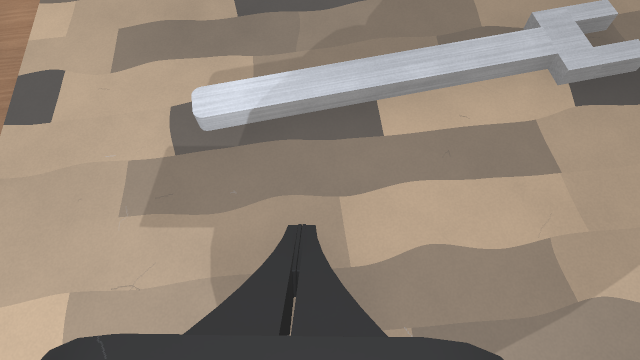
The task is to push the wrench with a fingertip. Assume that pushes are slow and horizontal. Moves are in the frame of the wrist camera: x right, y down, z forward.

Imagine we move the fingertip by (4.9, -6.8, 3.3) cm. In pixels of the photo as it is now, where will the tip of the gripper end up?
(425, 59)

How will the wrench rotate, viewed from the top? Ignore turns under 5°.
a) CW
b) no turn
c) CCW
a
